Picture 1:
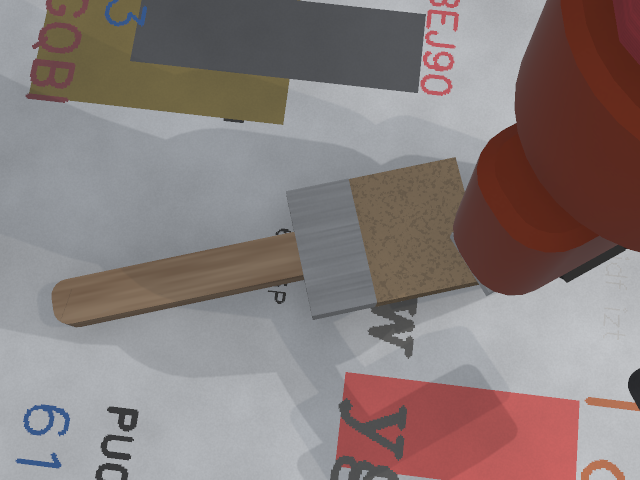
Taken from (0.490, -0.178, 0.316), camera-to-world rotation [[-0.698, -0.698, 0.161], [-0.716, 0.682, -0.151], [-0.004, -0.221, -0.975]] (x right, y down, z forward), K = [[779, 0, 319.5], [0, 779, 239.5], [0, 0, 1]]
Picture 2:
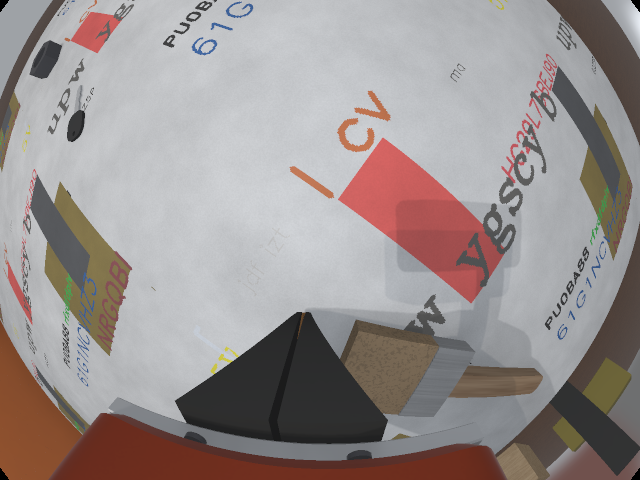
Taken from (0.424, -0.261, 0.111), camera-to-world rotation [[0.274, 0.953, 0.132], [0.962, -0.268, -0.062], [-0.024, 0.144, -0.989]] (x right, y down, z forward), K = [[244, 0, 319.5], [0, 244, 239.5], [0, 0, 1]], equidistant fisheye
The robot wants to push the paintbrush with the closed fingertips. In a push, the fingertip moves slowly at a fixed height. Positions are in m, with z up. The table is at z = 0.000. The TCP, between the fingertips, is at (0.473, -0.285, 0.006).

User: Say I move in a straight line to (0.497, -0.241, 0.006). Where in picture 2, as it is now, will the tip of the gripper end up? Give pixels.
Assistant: (401, 336)

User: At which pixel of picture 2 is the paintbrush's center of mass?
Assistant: (444, 380)

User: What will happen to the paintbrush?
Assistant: It slides, and turns clockwise by about 5° (seen from above).
